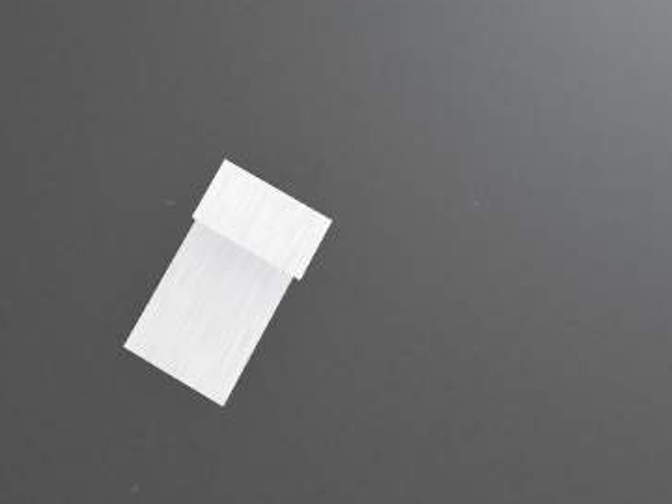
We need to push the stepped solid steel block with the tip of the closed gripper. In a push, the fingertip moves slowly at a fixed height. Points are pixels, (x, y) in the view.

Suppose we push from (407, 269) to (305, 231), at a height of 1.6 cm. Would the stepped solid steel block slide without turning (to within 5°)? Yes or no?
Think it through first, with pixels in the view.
In the view, it goes mostly left.
The center of mass is at (240, 255).
The push's line passes above the center of mass.
Pushing left, above the center of mass, turns it counterclockwise.
Answer: No
